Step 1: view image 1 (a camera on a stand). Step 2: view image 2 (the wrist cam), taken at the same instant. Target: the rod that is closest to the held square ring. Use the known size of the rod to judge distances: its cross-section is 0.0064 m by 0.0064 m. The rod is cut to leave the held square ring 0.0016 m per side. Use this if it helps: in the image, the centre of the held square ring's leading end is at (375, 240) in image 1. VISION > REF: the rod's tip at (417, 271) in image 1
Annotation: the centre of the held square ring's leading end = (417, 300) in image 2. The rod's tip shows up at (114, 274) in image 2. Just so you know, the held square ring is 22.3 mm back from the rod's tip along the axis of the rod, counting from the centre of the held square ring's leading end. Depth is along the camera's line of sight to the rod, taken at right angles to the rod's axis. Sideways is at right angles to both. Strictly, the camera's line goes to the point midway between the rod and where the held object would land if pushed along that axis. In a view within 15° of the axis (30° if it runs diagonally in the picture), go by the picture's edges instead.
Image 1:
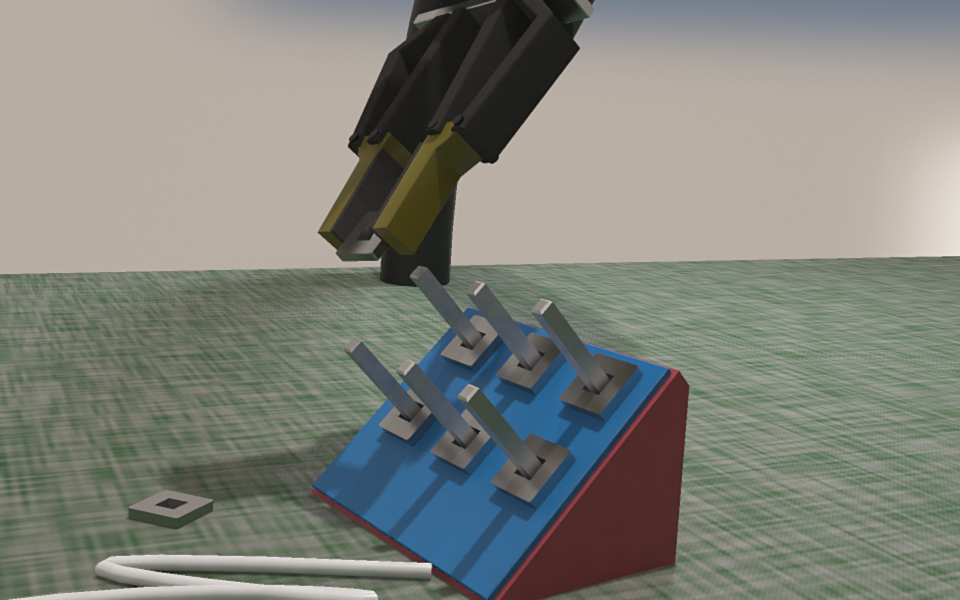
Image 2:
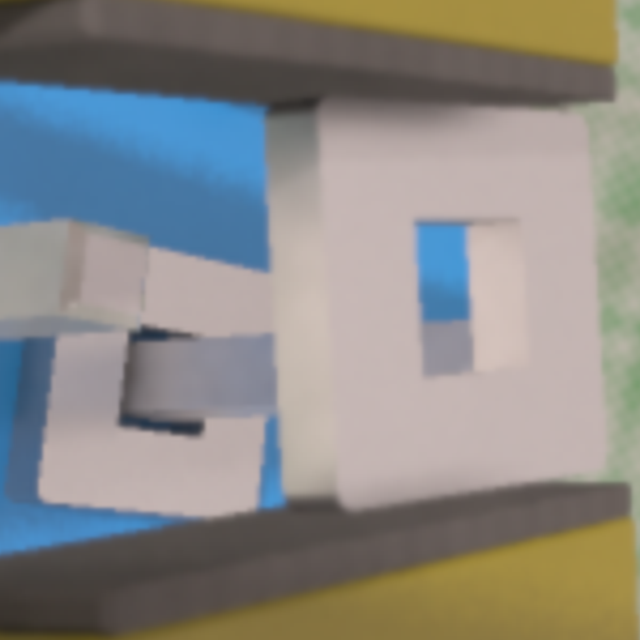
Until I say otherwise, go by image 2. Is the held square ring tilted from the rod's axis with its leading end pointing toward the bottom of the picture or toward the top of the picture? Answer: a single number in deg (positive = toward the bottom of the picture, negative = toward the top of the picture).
0
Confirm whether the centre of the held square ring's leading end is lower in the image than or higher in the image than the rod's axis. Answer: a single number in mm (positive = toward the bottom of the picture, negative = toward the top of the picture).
3.3
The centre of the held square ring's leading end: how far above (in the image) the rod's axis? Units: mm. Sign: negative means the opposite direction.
-3.3
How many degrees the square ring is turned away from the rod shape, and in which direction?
11° counterclockwise
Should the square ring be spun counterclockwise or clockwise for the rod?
Clockwise
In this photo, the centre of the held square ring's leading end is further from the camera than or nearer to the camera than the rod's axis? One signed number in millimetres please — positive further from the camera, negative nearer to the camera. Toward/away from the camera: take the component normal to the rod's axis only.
4.0
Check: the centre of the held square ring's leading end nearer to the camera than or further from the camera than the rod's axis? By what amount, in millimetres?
further, 4.0 mm
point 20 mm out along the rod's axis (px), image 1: (389, 236)
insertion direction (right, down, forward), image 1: [0.53, 0.68, 0.52]
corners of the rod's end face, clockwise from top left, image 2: (88, 232), (147, 246), (139, 314), (79, 303)
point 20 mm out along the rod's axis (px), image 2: (338, 254)
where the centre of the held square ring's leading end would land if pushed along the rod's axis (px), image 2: (168, 319)
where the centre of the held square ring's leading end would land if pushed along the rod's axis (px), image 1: (407, 278)
